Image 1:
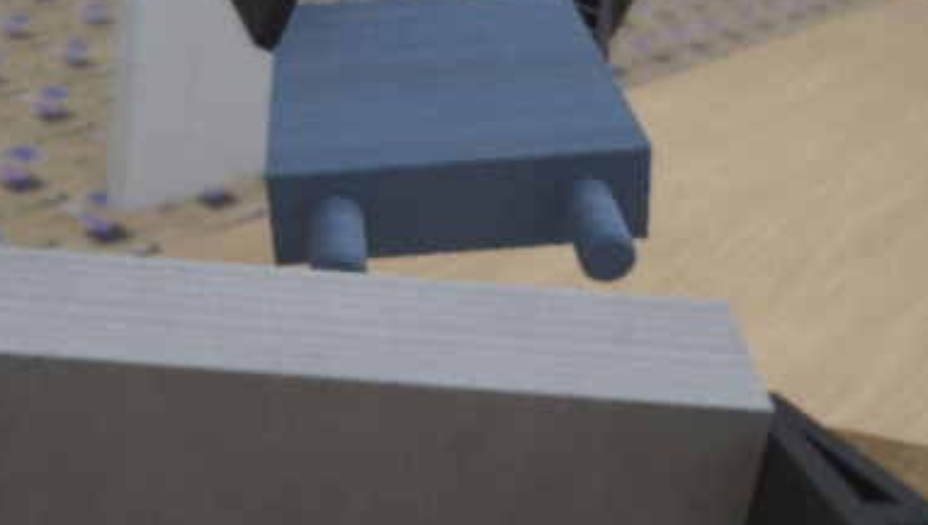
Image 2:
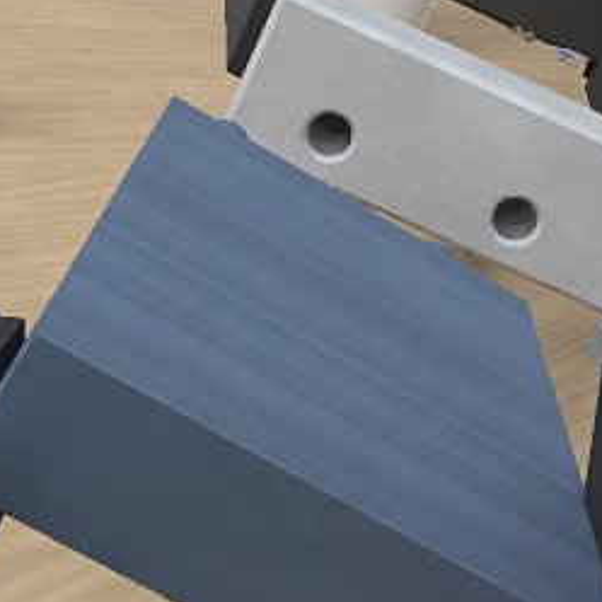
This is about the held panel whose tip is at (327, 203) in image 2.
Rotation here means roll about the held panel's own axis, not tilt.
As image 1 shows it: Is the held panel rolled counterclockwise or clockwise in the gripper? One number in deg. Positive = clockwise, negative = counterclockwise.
-27
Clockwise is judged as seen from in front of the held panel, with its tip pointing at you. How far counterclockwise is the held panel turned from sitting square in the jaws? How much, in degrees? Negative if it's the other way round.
+27
